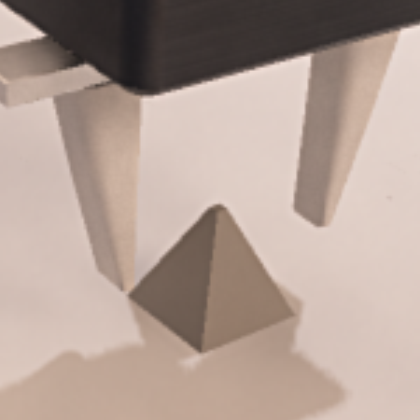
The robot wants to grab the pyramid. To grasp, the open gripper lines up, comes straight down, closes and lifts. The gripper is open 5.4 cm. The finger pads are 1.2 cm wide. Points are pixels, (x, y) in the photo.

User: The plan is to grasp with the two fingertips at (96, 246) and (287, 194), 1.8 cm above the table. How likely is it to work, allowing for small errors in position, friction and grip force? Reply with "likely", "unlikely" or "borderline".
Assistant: unlikely
